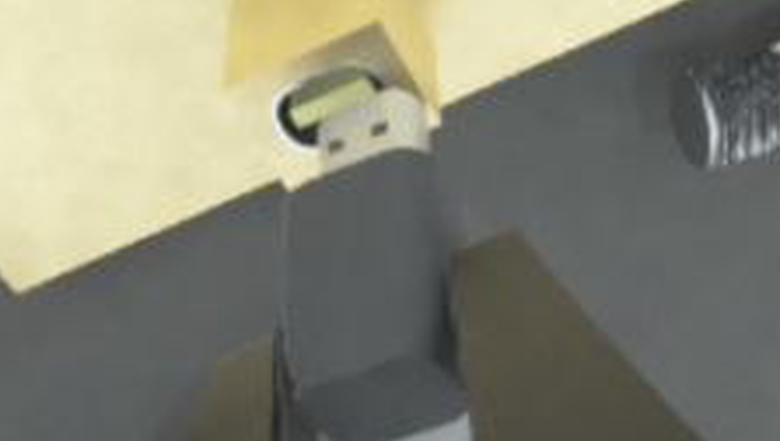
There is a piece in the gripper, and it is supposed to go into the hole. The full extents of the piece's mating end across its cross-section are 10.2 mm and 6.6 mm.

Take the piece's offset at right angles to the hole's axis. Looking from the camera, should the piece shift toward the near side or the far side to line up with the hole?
Near side
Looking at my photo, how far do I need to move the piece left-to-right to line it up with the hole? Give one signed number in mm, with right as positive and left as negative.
-3.8 mm
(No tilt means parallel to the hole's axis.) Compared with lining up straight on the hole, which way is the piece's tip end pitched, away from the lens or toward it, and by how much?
Toward the lens, 10.9°
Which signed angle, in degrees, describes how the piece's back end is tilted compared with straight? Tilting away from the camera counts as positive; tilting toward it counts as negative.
+10.9°
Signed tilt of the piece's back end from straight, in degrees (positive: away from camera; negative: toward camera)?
+10.9°
